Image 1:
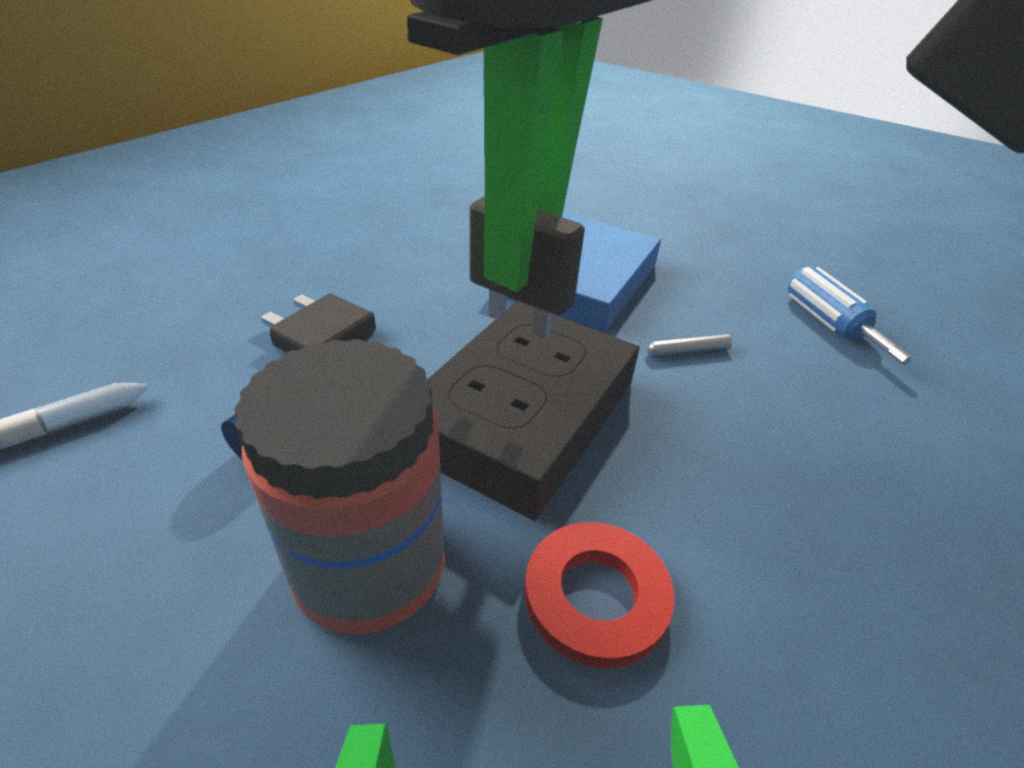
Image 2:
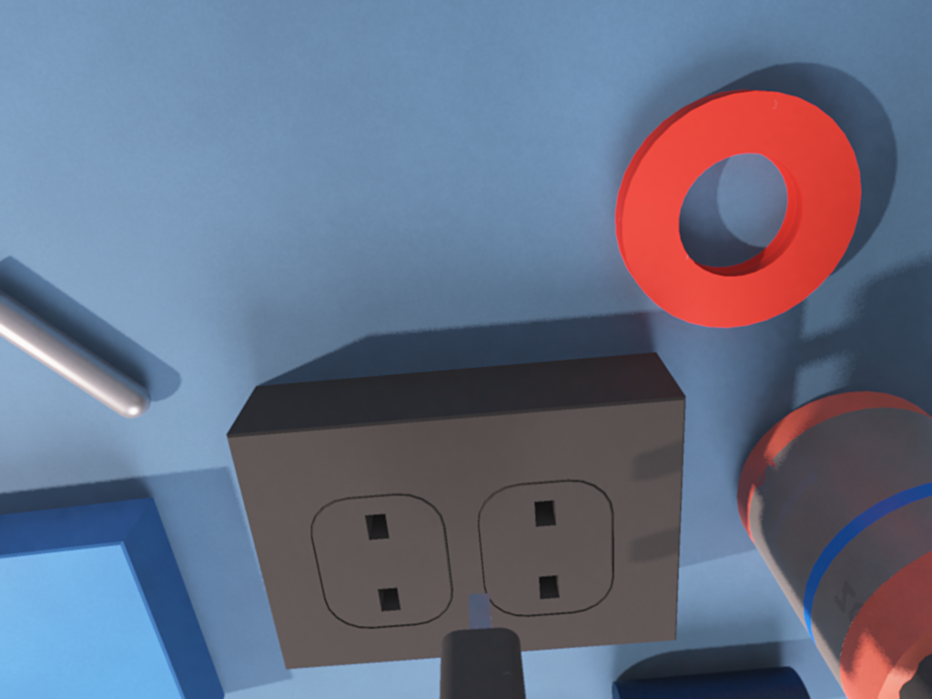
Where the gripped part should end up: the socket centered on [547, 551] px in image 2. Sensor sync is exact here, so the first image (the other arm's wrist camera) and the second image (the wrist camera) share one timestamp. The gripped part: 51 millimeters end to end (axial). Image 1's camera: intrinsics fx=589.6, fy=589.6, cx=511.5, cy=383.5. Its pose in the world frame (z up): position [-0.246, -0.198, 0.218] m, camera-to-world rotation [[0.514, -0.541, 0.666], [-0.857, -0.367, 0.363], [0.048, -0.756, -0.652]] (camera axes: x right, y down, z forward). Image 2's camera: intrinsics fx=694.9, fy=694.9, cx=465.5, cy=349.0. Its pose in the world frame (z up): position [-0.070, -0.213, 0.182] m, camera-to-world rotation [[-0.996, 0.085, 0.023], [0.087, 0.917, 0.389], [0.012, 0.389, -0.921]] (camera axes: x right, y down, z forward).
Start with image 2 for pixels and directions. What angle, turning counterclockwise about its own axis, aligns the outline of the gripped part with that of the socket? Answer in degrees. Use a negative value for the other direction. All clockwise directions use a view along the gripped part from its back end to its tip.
1
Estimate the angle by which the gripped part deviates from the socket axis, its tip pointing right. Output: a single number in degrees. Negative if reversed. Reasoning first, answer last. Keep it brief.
Tip at x=483, y=645
10 mm back along its center line: x=484, y=686
If it were straight, that would be at x=484, y=686
The difference has a component of 0.0 px left
At about 5.18 px/mm, that's 0.0 / 5.18 = 0.0 mm
Its back end leans asin(0.0 / 10) = 0° that way
=> 0
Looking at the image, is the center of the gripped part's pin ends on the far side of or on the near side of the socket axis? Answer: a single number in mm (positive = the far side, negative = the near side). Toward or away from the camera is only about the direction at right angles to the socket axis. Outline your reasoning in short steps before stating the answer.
Image 2: tip at x=483, y=645, socket at x=547, y=551
Image 1: tip at x=518, y=326, socket at x=497, y=395
Let g be the gap along the axis, d the offset away from image 2's camera, and s the offset to the right in image 2
s ≈ -16.5 mm
In image 2 it looks 16.3 mm out along the axis: 0.64 g + 0.77 d + 0.06 s = 16.3
In image 1 it looks 7.5 mm across the axis (right is positive): -0.88 d - 0.48 s = 7.5
Solving: g = 26.4 mm, d = 0.5 mm
=> 0.5
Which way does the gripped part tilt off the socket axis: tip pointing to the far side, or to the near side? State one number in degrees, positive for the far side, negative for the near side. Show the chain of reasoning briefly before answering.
Tip at x=483, y=645
10 mm back along its center line: x=484, y=686
If it were straight, that would be at x=484, y=686
The difference has a component of 0.0 px to the far side
At about 3.81 px/mm, that's 0.0 / 3.81 = 0.0 mm
Its back end leans asin(0.0 / 10) = 0° that way
=> 0
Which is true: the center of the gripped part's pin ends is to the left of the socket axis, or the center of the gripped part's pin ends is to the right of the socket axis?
Left
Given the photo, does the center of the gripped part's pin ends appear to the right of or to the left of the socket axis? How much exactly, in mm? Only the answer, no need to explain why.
16.5 mm left
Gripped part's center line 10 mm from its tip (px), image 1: x=520, y=306
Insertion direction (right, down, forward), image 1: [-0.05, 0.76, 0.65]
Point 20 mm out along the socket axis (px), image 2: x=558, y=612
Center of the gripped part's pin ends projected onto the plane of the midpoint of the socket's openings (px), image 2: x=479, y=559
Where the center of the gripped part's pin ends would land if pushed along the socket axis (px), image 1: x=515, y=374
